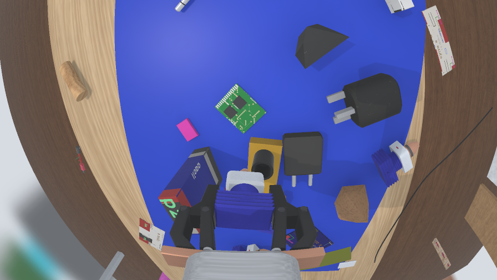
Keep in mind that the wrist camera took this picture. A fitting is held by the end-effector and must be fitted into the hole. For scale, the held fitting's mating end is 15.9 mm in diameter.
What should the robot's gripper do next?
Swing the fitting's back end 7° left, pivoting on its tip. Shift the fitting 15.7 mm right and 3.0 mm closer to the camera. Then push it straight in.
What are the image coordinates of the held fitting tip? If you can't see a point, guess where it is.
(244, 171)
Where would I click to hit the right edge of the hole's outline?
(271, 172)
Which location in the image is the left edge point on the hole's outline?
(253, 169)
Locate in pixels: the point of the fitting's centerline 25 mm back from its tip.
(244, 188)
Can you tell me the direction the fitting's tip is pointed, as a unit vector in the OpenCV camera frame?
[0.00, -0.42, 0.91]
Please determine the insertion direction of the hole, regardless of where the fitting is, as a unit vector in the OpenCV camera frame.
[0.13, -0.41, 0.90]
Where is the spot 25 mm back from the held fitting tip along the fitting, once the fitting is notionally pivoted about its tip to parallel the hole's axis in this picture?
(240, 188)
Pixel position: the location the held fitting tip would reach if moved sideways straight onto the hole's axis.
(262, 172)
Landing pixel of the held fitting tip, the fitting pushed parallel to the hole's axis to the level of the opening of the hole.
(245, 170)
